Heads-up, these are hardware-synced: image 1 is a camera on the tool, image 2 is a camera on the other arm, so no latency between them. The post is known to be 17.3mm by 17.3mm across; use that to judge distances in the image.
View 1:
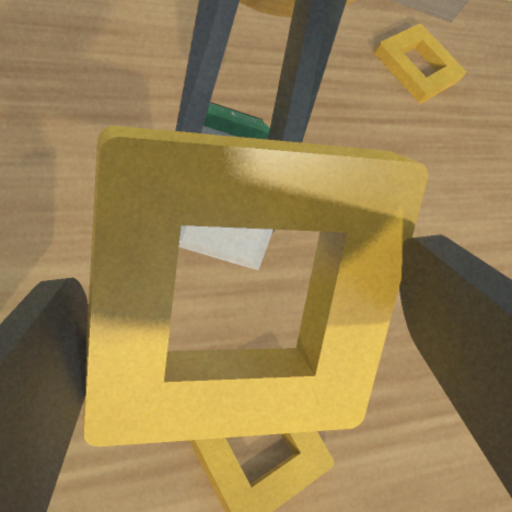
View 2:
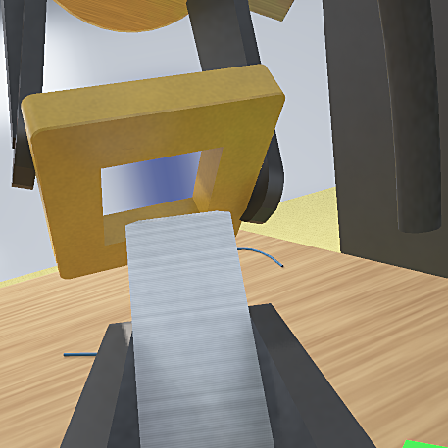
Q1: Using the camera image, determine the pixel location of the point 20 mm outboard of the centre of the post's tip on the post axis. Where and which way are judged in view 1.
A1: (233, 255)
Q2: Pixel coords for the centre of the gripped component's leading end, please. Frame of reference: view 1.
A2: (239, 283)
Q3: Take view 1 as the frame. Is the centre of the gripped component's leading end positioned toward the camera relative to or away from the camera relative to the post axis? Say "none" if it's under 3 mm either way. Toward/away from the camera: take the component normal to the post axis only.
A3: Away
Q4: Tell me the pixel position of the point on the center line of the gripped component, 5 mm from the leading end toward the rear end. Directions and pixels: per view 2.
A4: (152, 181)
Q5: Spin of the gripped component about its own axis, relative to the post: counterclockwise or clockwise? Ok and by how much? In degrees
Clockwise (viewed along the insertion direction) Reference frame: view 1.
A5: 11° counterclockwise
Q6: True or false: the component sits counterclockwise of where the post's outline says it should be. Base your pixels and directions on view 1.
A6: True.
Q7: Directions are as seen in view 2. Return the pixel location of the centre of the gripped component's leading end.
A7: (159, 199)
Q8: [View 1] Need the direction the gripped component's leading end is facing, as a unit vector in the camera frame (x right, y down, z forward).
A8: [-0.25, -0.35, 0.90]
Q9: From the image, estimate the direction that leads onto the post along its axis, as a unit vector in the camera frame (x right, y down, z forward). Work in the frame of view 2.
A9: [0.12, 0.89, -0.44]
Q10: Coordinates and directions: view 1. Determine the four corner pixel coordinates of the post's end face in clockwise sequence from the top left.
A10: (204, 170), (277, 193), (252, 261), (182, 240)
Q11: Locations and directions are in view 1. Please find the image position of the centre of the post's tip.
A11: (229, 217)
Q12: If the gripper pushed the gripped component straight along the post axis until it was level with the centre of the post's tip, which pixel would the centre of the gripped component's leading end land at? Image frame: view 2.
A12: (165, 256)
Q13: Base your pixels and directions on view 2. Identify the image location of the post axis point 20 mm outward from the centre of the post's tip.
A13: (169, 153)
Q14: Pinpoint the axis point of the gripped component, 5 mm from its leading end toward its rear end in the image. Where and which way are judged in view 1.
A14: (248, 298)
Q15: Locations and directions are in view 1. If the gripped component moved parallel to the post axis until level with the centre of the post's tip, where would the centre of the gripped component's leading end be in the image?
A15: (235, 254)
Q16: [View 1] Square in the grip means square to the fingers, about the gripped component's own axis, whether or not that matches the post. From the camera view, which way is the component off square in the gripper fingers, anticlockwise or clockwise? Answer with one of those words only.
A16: clockwise
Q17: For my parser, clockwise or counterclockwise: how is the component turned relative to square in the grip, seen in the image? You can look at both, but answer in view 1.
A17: clockwise
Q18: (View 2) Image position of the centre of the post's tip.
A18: (180, 237)
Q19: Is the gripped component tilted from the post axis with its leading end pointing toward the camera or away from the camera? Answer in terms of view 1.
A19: Toward
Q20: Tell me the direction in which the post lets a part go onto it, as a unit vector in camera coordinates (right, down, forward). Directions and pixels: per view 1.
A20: [-0.02, -0.30, 0.95]
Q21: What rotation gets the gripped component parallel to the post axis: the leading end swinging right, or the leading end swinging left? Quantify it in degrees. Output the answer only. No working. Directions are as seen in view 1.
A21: 13° right
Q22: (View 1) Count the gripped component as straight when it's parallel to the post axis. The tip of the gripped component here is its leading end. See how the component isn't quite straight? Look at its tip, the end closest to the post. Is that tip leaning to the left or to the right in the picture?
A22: Left
